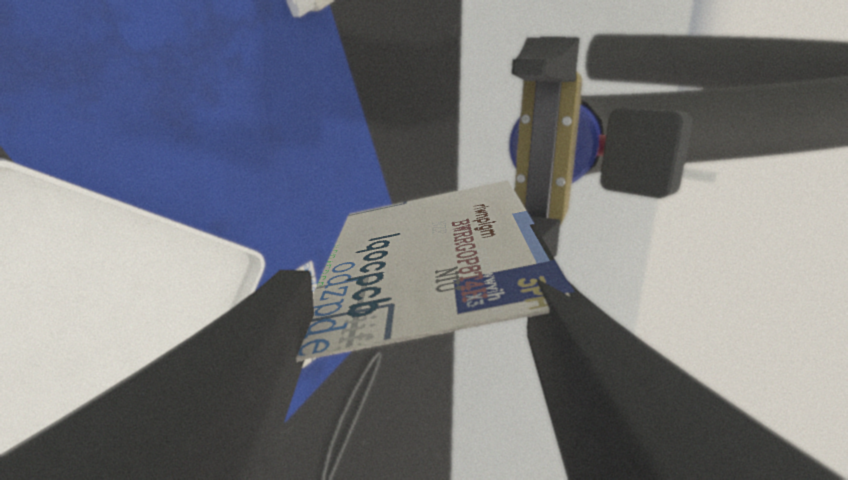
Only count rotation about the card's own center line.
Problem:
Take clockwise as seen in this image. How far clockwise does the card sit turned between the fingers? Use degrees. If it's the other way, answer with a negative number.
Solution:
-14
